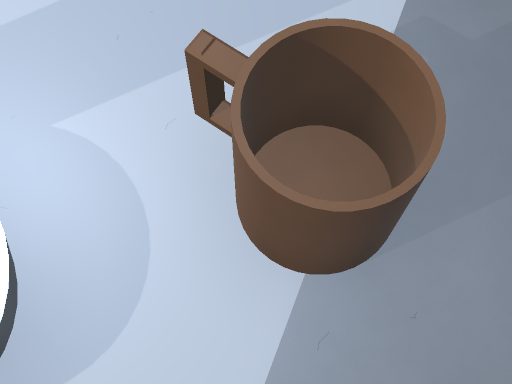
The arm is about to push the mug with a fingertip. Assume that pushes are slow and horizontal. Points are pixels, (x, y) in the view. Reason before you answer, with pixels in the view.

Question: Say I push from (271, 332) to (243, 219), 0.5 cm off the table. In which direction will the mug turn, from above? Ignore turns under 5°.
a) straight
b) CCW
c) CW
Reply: Center of mass: (312, 156)
Looking along the push, its line passes 3.3 cm left of the center of mass.
Pushing on the left turns it clockwise.
Answer: c
